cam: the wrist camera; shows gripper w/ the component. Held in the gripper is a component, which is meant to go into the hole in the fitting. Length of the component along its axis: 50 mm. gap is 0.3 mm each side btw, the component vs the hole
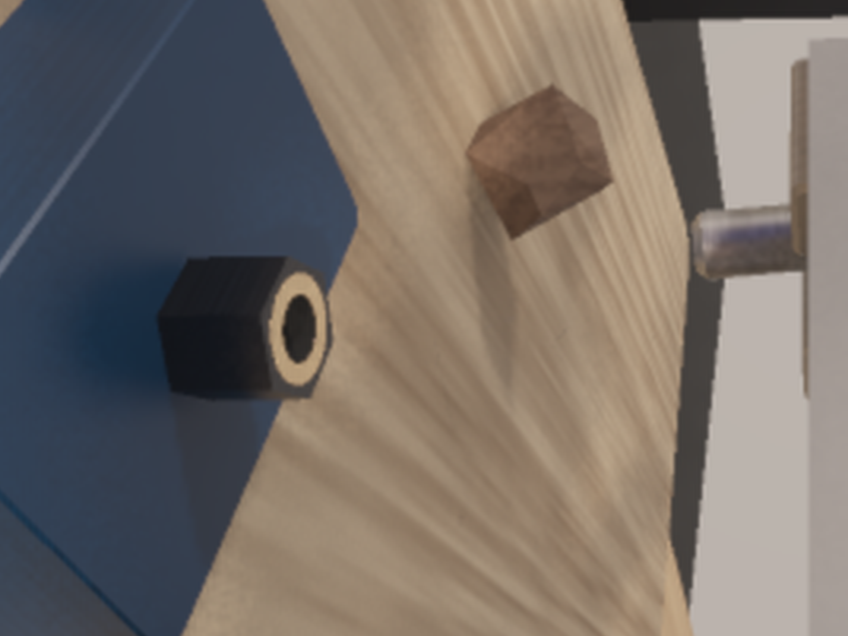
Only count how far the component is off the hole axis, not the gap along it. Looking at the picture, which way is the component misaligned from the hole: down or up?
Up

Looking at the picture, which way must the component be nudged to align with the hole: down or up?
Down

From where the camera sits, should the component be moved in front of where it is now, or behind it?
behind

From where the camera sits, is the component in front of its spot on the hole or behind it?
in front

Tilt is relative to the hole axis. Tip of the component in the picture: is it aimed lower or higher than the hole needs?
lower

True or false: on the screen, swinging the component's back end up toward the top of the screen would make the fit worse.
True

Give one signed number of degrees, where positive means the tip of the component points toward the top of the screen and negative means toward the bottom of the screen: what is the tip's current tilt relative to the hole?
-4

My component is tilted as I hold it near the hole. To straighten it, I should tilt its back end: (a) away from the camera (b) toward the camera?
b

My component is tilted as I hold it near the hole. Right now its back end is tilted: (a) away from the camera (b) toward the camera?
a

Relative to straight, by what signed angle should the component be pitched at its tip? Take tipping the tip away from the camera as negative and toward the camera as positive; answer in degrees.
-5°
